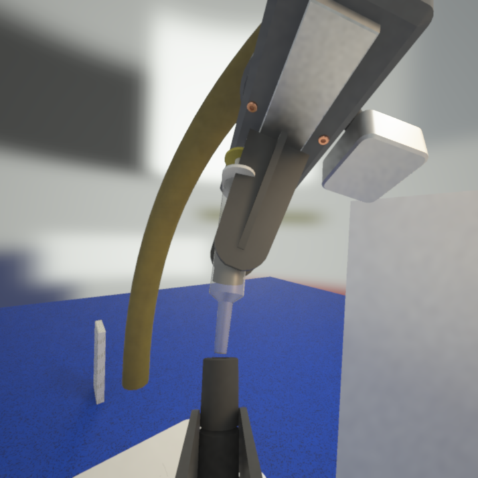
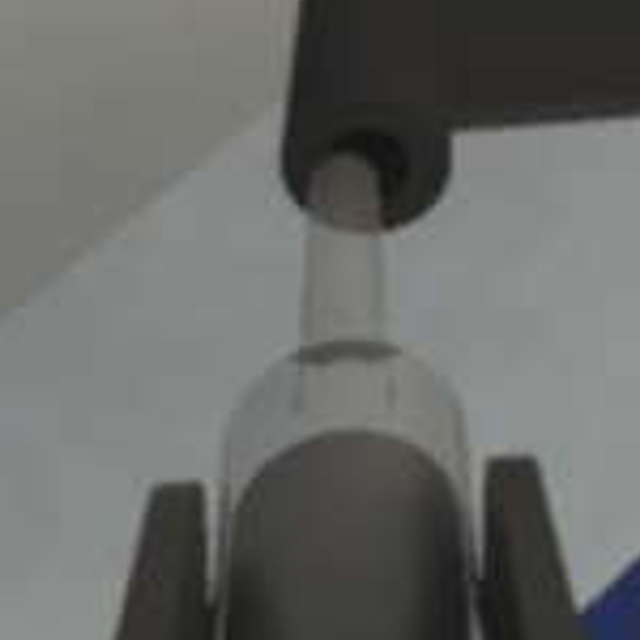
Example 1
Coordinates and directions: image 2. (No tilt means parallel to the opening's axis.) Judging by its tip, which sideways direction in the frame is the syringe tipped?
Left
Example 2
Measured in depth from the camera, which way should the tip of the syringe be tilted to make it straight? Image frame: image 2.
Toward the camera
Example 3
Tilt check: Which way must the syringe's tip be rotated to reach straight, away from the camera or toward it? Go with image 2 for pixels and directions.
The tip must be rotated 5° toward the camera.
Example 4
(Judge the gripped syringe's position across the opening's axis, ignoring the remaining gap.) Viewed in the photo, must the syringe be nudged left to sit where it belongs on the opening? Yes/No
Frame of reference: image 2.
No
